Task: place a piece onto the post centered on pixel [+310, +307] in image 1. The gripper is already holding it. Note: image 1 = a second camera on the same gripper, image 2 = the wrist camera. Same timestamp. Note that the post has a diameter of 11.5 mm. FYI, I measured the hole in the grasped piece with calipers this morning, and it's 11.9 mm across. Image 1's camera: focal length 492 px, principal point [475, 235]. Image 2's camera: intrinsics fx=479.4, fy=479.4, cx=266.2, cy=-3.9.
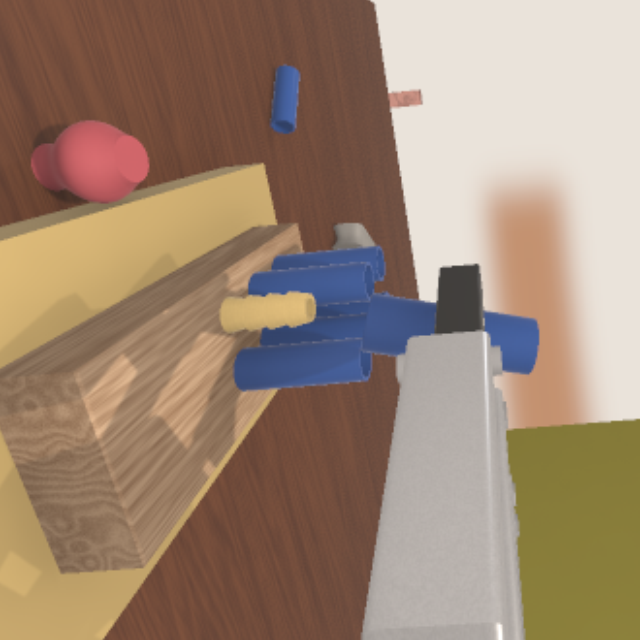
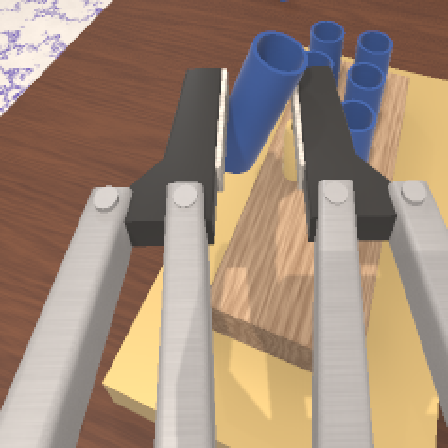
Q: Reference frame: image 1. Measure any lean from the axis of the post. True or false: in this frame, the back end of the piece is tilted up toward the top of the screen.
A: False

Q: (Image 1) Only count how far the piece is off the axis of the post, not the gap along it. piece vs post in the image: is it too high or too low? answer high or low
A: low

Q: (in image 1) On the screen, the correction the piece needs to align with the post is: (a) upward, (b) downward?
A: (a) upward

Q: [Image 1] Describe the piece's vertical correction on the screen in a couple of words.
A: Move it up

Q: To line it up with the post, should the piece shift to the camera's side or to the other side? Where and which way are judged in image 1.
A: the other side

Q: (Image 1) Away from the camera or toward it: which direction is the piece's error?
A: Toward the camera.

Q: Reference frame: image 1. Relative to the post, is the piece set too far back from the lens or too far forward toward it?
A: Too far forward toward the lens, 37.1 mm.

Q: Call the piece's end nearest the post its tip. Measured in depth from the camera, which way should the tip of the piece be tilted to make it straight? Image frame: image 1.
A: Away from the camera

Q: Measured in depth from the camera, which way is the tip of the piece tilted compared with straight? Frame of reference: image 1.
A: Toward the camera

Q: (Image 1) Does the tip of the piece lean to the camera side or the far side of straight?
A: It leans to the camera side, by 12.6°.
